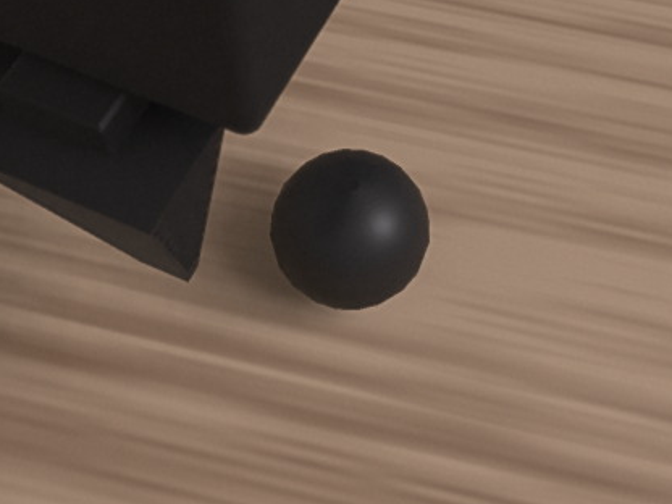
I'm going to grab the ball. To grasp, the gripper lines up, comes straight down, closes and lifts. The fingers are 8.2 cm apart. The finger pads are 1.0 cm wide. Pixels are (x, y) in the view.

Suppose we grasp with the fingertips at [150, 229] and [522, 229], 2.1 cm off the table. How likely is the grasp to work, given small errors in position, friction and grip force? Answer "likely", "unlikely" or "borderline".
likely
